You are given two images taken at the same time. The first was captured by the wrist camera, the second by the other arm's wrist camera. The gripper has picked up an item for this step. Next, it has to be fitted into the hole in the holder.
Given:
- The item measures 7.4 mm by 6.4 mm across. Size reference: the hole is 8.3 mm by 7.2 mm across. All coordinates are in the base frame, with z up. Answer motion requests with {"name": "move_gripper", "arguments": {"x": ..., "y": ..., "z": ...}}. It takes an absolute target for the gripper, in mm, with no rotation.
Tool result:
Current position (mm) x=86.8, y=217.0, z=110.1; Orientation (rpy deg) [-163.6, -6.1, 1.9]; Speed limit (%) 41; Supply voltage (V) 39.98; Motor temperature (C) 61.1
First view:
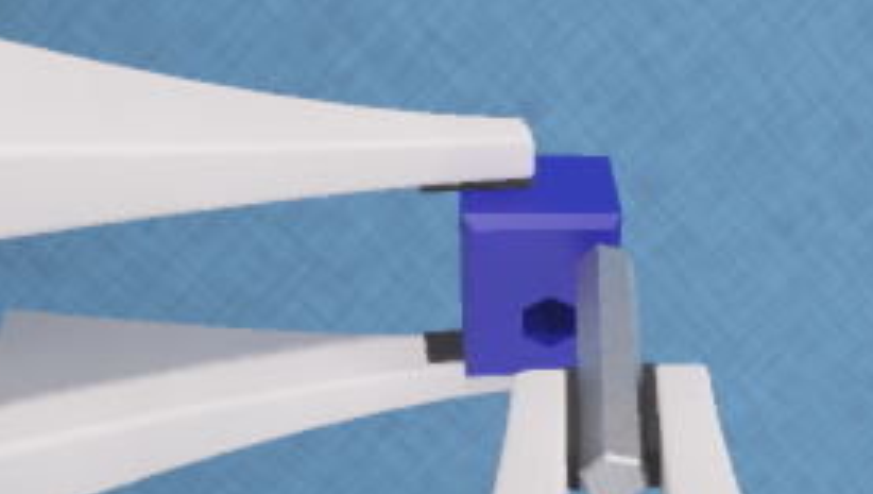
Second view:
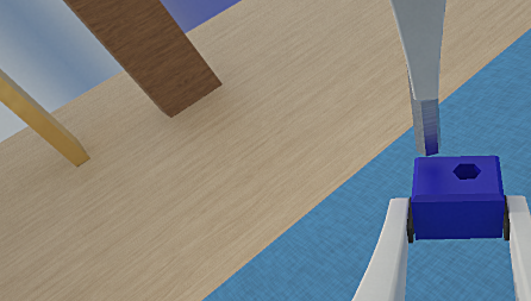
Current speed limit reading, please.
41%
